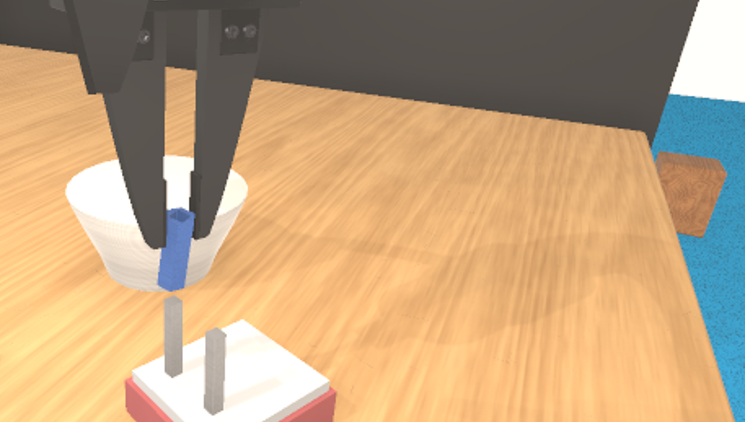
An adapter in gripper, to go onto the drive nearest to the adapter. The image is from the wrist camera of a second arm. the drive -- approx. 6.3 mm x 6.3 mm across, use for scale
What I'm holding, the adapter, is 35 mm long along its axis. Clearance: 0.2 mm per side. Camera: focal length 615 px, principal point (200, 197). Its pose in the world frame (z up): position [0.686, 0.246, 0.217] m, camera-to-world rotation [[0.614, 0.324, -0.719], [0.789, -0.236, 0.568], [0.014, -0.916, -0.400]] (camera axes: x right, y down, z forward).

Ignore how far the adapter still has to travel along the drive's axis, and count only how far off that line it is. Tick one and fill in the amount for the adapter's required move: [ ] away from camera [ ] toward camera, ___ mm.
Away from camera, 2.2 mm

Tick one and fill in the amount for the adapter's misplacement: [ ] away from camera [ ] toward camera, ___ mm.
Toward camera, 2.2 mm

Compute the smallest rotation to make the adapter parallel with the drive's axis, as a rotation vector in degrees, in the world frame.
[0, -11, 0]

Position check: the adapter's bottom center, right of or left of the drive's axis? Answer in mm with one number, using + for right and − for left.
-0.8

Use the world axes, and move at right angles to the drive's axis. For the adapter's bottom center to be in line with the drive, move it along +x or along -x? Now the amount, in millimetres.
-x, 1.3 mm

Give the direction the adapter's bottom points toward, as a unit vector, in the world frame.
[-0.19, 0.00, -0.98]

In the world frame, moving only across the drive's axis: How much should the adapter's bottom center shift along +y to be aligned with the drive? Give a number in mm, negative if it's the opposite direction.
1.9

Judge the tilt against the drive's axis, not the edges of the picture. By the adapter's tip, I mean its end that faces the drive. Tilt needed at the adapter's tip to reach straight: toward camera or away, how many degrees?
Toward, 9°

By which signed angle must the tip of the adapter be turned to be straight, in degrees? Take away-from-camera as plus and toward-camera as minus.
-9°

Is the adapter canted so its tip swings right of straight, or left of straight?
Left

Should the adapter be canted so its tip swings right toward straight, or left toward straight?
Right

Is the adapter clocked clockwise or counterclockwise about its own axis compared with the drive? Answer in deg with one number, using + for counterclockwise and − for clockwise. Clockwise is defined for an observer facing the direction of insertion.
20

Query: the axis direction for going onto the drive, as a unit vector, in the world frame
[0.00, 0.00, -1.00]
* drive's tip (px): (173, 300)
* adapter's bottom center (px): (171, 282)
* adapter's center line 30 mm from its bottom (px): (178, 226)
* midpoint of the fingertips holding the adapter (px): (177, 241)
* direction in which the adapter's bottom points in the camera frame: [-0.13, 0.84, 0.53]
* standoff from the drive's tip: 10.8 mm
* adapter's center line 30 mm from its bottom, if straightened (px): (170, 220)
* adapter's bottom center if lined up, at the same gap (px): (173, 279)
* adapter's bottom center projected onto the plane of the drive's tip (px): (171, 303)
